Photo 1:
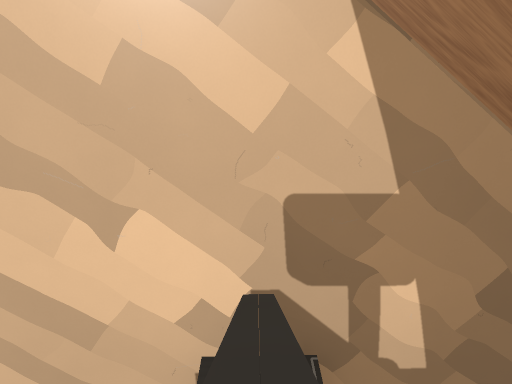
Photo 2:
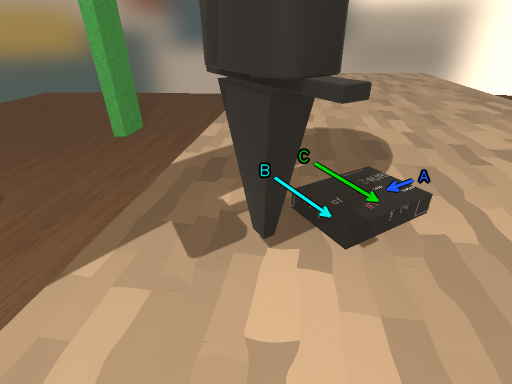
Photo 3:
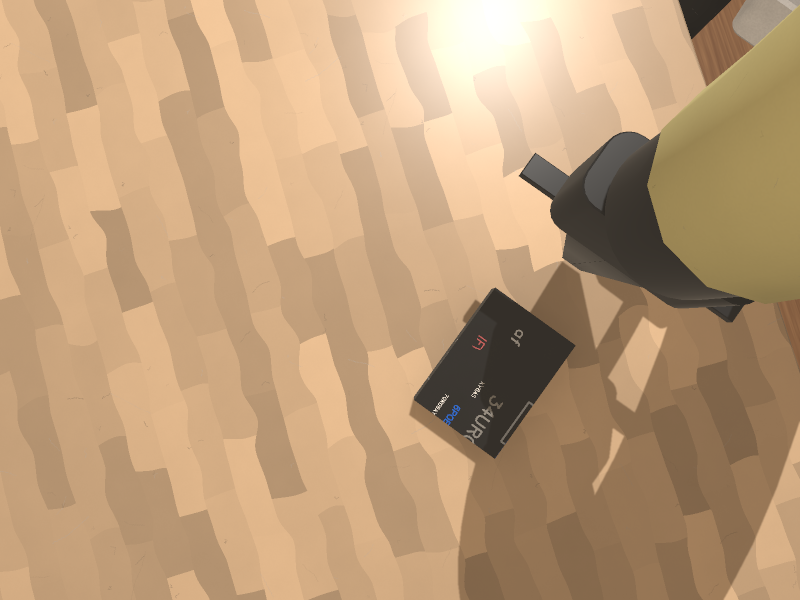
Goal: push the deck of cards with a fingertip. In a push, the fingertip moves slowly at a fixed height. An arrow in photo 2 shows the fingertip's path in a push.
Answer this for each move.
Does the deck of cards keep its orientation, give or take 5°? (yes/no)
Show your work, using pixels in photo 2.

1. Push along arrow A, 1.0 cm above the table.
Center of mass: (358, 200)
Path: (411, 180) to (388, 189)
The line of the push goes through the center of mass.
That leaves almost no lever to turn it.
Answer: yes
